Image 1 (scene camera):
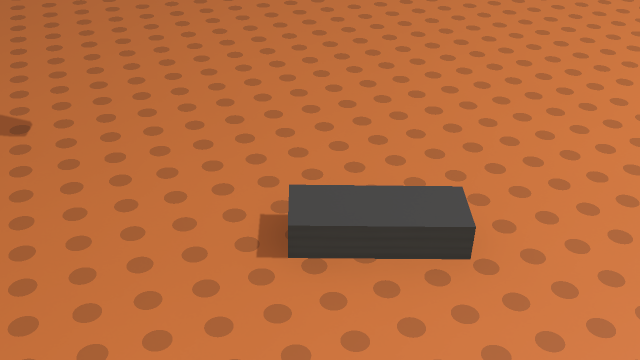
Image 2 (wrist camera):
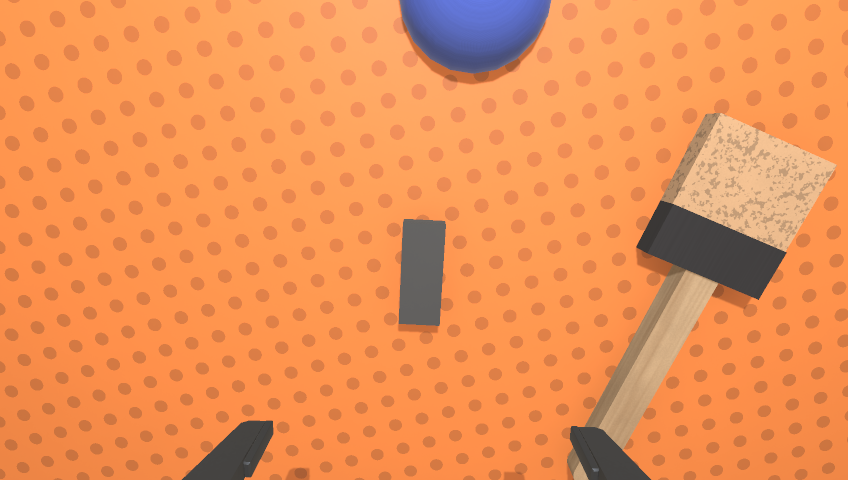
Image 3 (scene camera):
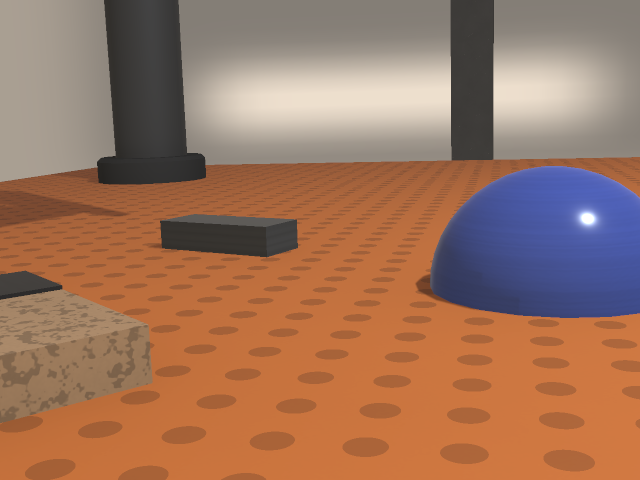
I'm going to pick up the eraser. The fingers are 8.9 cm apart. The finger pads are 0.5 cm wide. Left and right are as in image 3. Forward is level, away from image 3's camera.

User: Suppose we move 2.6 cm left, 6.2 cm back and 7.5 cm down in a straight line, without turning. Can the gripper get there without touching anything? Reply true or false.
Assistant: true
